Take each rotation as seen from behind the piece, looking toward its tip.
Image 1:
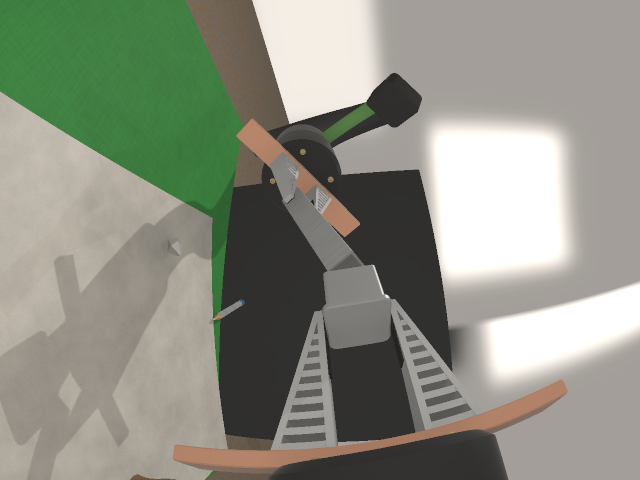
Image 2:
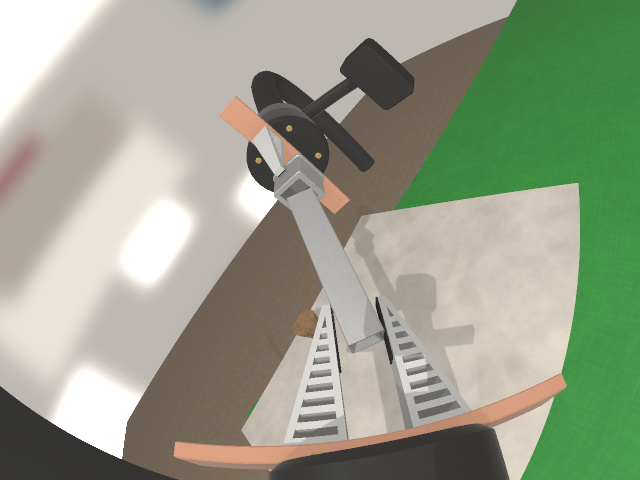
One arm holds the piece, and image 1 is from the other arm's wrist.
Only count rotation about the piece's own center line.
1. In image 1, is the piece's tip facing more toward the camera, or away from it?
Toward
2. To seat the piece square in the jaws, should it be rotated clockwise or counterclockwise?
Clockwise
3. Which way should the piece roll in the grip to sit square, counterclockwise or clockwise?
Clockwise
